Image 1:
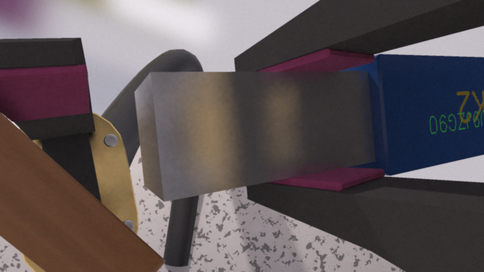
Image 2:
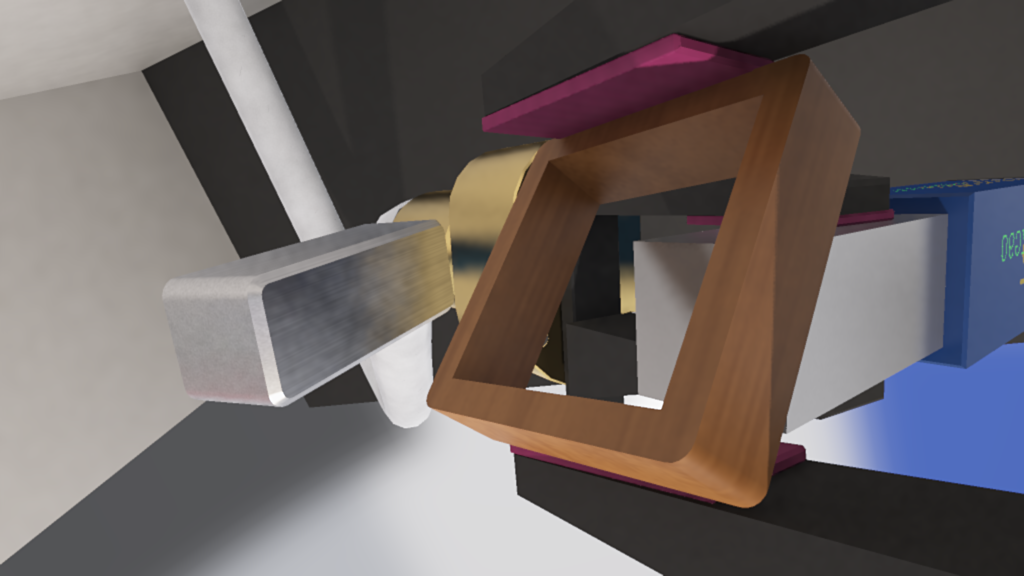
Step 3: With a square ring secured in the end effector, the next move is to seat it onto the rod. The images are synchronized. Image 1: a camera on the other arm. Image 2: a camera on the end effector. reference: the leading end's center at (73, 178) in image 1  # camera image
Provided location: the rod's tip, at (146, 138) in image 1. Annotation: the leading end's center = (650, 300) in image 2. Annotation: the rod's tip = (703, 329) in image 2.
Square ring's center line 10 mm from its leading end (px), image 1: (27, 217)
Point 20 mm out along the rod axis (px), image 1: (33, 149)
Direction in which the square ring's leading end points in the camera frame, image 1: [0.60, -0.67, 0.43]
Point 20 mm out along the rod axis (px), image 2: (600, 361)
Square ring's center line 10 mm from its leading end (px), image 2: (593, 255)
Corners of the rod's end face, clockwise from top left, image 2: (633, 241), (787, 245), (786, 434), (638, 395)
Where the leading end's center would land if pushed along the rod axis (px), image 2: (722, 283)
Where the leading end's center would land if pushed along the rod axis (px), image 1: (147, 167)
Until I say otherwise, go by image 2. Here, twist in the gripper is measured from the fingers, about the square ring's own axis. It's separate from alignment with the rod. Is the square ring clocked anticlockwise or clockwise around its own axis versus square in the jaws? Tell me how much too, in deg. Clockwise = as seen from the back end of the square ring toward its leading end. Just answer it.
0.6° clockwise
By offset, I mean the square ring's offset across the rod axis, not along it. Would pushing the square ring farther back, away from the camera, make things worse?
No
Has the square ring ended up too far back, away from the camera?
No
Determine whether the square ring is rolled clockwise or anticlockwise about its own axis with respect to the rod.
Anticlockwise
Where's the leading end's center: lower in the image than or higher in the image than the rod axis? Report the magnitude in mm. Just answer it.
5.2 mm higher
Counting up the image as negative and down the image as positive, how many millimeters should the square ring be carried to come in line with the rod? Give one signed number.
+5.2 mm
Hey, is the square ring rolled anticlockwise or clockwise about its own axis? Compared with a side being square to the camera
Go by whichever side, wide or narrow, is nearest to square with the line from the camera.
Anticlockwise
